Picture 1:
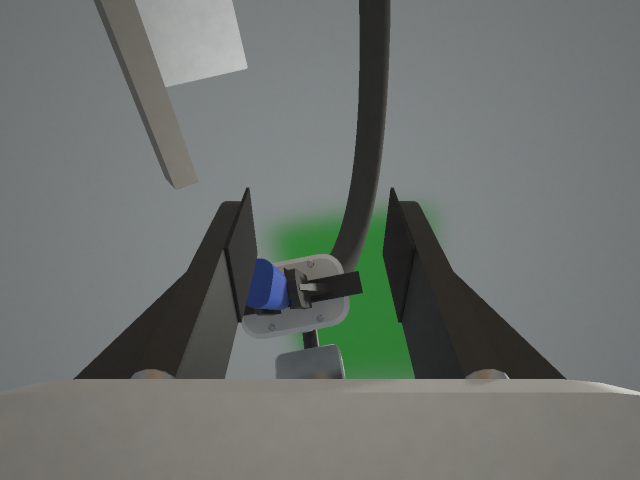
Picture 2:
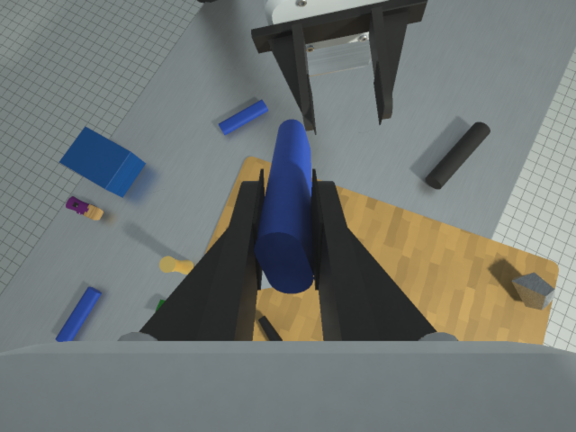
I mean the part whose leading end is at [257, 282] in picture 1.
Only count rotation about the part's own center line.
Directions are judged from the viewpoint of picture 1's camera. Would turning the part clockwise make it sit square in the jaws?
no
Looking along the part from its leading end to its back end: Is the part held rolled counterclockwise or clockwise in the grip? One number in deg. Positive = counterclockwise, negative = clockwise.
-18
